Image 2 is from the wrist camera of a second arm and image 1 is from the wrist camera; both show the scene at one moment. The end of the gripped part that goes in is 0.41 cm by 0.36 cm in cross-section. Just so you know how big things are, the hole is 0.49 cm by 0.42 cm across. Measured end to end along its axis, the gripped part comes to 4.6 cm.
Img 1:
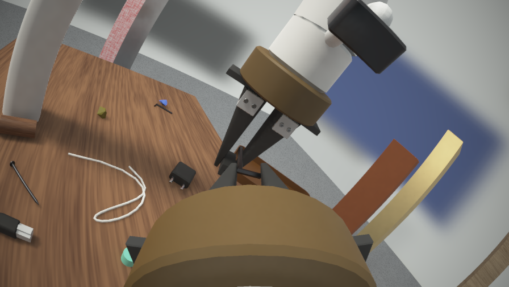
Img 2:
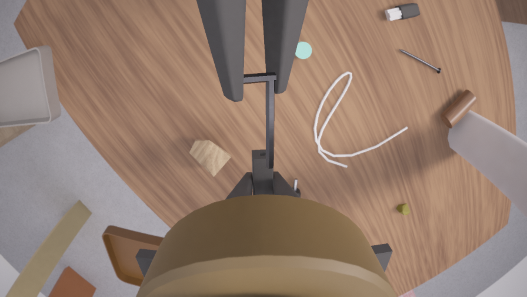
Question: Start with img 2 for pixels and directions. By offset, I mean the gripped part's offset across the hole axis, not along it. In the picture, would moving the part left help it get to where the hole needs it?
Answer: Yes
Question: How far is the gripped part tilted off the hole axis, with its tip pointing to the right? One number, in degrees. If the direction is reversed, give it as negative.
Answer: 0
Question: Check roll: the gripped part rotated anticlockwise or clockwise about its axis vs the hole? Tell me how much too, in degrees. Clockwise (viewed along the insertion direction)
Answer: Hard to tell from this view: somewhere between 21° clockwise and 34° anticlockwise. A closer look or another angle would help.
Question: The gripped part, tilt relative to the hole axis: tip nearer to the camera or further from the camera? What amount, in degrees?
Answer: 1° further
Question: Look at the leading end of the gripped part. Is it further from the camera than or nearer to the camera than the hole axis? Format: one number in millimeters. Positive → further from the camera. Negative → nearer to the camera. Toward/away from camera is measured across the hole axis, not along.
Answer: -31
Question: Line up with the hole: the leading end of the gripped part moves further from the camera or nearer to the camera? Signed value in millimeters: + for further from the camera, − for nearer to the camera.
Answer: 31
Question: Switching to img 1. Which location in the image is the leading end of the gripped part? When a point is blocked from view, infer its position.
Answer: (240, 148)
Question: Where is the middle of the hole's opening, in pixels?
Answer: (226, 172)
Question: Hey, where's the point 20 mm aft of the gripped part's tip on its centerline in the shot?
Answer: (240, 157)
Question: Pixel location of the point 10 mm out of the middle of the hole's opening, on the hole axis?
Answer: (225, 176)
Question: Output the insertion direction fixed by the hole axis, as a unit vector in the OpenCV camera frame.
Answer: [-0.02, -0.36, 0.93]
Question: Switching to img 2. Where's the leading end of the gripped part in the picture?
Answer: (269, 166)
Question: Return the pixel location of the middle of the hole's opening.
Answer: (262, 153)
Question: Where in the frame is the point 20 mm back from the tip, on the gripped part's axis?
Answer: (270, 129)
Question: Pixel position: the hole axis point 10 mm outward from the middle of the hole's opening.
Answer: (262, 139)
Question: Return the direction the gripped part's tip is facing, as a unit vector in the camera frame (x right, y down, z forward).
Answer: [0.01, 0.87, 0.49]
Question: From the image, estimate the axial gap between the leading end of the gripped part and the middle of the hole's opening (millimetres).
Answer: 10
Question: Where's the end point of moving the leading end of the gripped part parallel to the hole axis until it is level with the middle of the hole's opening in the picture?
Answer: (269, 183)
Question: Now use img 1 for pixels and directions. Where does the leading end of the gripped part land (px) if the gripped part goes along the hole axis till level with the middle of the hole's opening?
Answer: (241, 144)
